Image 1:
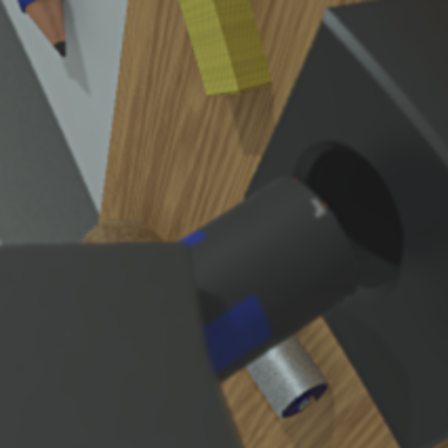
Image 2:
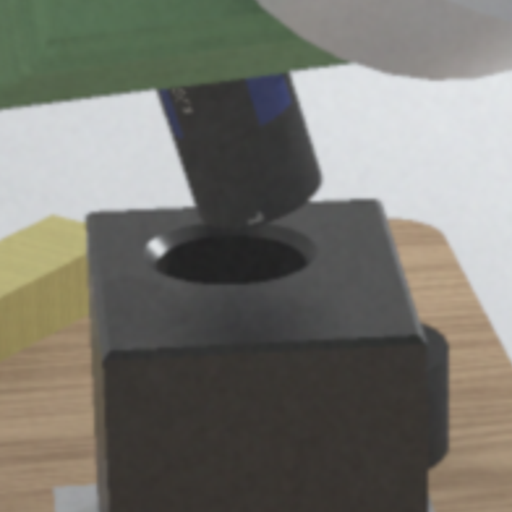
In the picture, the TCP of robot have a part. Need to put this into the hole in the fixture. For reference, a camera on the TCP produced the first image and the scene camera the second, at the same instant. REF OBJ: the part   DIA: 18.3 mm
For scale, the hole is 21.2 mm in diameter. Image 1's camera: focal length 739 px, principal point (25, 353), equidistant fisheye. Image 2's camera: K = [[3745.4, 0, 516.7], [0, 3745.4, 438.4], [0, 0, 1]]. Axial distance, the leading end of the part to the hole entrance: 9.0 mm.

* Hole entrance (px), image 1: (344, 222)
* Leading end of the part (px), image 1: (316, 236)
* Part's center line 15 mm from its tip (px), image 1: (226, 294)
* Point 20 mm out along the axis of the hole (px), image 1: (234, 266)
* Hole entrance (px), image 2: (230, 252)
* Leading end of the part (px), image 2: (260, 196)
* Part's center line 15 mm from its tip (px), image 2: (230, 102)
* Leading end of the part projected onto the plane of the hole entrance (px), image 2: (262, 256)
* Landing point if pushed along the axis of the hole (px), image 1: (363, 217)
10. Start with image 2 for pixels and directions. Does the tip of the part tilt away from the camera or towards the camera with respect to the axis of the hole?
Away
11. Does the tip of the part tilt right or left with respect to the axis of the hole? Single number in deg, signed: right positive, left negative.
+15
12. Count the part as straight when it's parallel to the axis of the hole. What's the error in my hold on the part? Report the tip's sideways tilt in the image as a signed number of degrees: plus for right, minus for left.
15°
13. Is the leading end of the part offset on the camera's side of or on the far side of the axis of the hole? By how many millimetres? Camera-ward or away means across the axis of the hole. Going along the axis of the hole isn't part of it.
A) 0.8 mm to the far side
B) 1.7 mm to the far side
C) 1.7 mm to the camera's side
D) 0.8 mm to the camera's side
C
